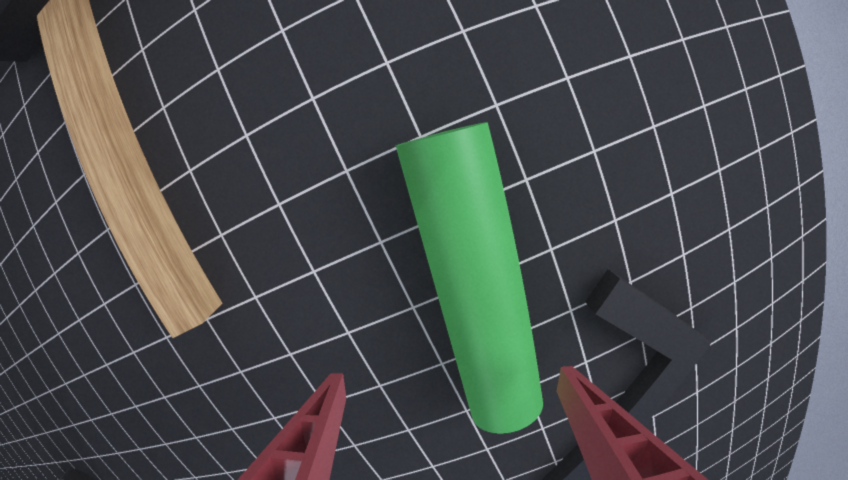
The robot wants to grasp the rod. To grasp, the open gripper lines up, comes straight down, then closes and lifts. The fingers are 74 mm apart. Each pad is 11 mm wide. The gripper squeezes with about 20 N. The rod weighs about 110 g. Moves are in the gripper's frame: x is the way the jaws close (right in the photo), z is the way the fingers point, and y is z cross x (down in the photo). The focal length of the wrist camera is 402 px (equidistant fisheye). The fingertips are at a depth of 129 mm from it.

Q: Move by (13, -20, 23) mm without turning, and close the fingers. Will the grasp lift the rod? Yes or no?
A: No

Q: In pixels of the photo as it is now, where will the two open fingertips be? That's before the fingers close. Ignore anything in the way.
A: (385, 306) and (579, 299)
